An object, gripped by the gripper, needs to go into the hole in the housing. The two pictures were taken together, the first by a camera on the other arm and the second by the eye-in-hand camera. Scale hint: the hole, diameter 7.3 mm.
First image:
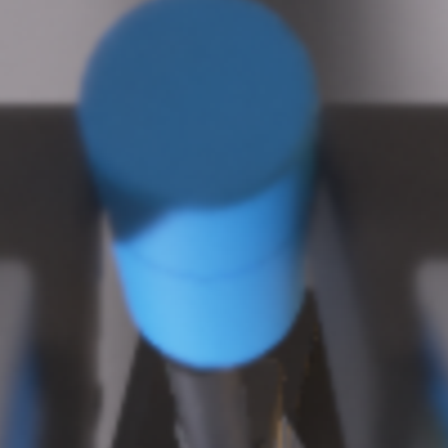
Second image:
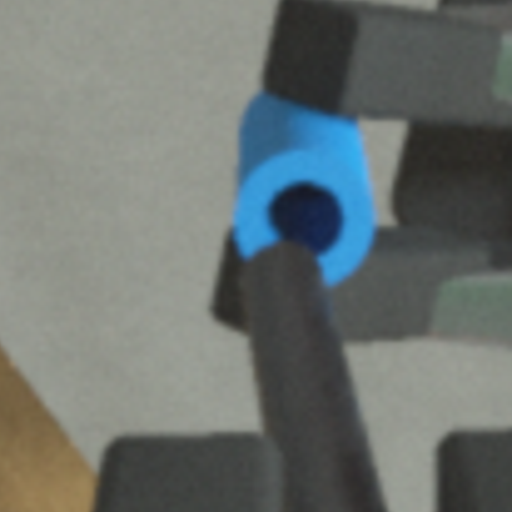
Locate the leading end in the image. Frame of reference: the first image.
(196, 337)
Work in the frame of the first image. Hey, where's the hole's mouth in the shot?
(214, 278)
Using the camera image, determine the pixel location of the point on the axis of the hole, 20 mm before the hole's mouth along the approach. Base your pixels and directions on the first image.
(221, 342)
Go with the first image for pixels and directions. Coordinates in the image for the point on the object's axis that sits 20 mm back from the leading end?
(210, 398)
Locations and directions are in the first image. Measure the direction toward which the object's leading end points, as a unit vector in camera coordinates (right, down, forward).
[-0.09, -0.35, -0.93]
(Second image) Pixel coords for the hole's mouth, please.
(304, 220)
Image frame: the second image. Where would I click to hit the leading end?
(281, 279)
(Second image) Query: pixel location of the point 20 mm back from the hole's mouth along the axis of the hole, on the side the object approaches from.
(308, 279)
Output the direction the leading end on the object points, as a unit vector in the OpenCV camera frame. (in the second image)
[-0.05, -0.44, 0.90]
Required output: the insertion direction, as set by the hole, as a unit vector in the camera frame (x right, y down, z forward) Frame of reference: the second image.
[0.01, -0.40, 0.92]
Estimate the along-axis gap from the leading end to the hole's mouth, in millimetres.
30.5 mm
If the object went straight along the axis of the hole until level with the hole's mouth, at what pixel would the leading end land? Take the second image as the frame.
(279, 188)
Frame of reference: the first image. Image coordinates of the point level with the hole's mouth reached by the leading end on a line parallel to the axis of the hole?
(182, 240)
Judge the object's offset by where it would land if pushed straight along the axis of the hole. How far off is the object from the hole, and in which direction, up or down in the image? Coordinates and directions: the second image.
2.9 mm up
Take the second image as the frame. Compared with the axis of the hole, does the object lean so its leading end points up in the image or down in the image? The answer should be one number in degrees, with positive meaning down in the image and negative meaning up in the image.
-3
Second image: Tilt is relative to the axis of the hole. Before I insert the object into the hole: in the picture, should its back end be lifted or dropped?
Lifted
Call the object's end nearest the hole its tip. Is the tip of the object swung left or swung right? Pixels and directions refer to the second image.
It's swung left.
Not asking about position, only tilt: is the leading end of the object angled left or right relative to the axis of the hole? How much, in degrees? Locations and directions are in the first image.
Left, 1 degree
